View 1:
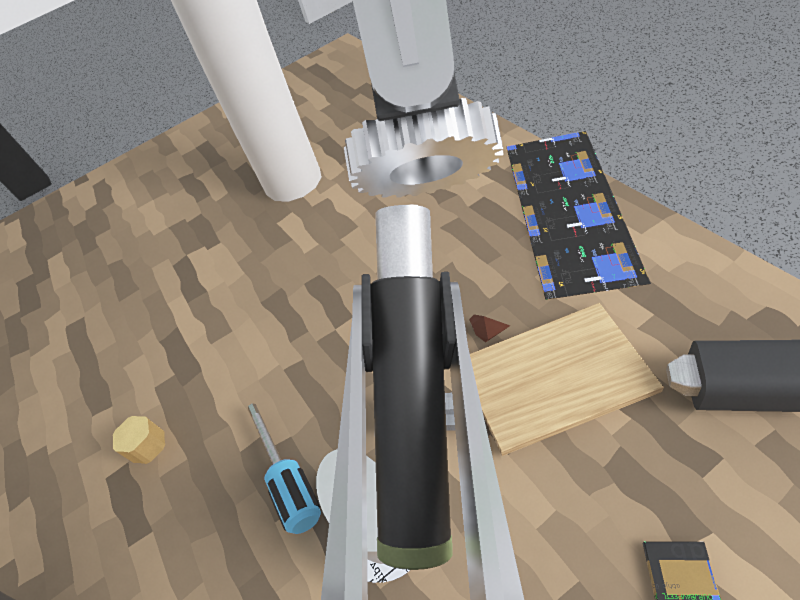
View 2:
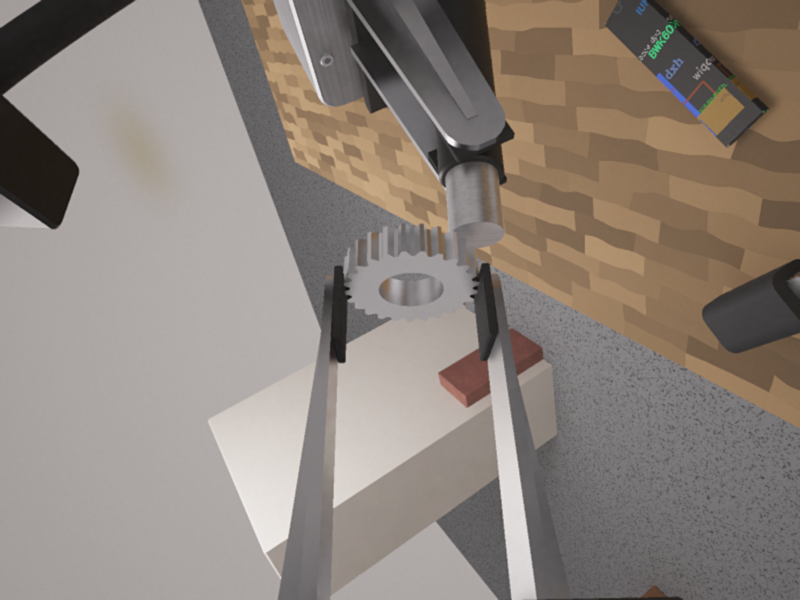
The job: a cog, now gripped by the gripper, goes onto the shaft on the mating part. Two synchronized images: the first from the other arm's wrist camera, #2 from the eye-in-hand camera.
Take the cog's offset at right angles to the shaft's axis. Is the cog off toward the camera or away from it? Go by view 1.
toward
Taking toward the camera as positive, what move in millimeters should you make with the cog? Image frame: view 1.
-17.0 mm
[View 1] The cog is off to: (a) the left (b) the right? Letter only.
b
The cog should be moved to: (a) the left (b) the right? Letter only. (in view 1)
a
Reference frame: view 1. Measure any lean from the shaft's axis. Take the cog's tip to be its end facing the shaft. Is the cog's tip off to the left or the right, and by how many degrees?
The right, 8°
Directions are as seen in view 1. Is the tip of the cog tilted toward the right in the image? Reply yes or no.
yes
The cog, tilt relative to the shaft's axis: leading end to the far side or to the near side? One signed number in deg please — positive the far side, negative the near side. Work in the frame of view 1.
0
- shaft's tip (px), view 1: (402, 213)
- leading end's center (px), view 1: (426, 170)
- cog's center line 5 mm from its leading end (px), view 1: (422, 149)
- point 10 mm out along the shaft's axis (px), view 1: (401, 175)
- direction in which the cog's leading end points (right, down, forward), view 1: [0.17, 0.98, -0.12]
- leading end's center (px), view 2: (410, 264)
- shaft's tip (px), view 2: (476, 235)
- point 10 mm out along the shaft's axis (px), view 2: (479, 271)
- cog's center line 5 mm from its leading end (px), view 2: (411, 280)
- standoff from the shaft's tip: 4.6 mm
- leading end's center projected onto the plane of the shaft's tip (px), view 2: (410, 248)
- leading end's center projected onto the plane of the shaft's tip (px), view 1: (426, 190)
